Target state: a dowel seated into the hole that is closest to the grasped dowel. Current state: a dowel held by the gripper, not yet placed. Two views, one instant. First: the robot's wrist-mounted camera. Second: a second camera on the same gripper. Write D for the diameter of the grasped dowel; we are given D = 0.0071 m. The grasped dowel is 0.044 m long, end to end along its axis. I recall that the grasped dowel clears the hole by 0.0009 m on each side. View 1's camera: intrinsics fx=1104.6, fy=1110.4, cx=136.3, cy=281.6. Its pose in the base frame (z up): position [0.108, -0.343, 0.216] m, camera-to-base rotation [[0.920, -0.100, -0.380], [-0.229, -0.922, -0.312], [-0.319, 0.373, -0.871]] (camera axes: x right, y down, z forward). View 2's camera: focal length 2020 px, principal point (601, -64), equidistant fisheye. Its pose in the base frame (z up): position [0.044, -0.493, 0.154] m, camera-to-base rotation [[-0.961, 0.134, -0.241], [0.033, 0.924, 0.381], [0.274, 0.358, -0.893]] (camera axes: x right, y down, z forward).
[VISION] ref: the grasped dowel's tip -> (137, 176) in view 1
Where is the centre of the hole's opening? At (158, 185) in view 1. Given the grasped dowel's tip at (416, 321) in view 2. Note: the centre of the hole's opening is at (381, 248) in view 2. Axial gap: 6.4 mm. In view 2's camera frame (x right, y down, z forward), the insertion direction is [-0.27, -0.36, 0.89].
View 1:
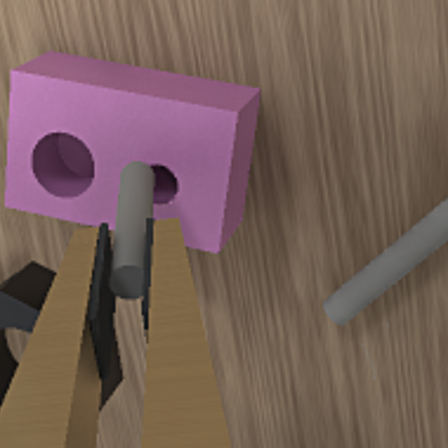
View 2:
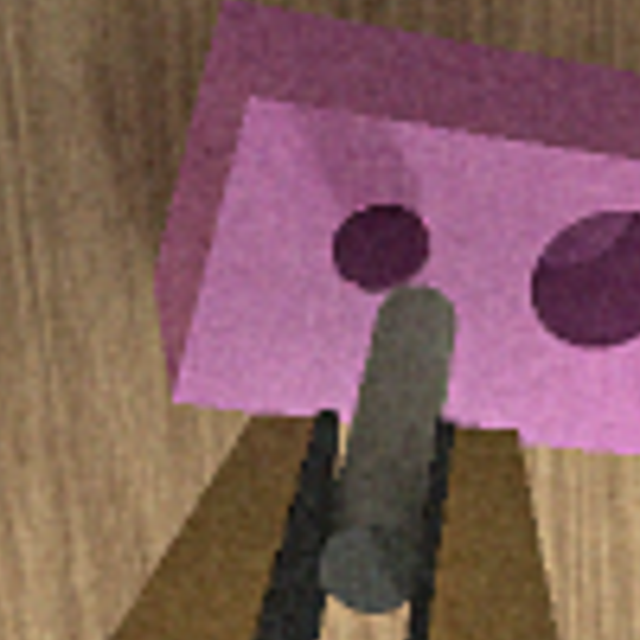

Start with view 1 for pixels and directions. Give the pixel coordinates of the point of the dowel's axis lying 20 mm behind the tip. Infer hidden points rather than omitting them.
(134, 219)
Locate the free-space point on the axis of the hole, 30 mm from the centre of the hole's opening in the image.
(110, 231)
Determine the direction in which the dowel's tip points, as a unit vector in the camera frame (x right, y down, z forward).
[0.03, -0.50, 0.87]
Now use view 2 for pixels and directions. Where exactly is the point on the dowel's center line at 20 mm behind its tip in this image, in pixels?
(398, 417)
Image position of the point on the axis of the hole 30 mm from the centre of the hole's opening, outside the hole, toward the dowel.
(452, 439)
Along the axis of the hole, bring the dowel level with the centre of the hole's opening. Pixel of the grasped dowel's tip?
(402, 284)
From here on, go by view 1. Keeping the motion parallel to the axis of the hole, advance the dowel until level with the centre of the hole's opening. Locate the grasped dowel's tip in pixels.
(146, 168)
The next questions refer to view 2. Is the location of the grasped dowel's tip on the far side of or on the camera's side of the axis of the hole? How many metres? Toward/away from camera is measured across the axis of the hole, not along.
0.0044 m to the far side
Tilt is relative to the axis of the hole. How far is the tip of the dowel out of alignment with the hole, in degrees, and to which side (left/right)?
12 degrees, right
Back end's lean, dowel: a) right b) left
b
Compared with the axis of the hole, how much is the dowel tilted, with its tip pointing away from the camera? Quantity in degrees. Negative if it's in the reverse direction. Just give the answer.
14
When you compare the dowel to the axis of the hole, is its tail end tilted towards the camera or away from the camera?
towards
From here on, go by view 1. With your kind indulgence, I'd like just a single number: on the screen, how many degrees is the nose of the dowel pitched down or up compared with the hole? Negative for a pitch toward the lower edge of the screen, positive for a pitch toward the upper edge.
+7°
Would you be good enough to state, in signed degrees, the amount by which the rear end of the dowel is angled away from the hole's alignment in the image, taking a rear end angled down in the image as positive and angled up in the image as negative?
+7°
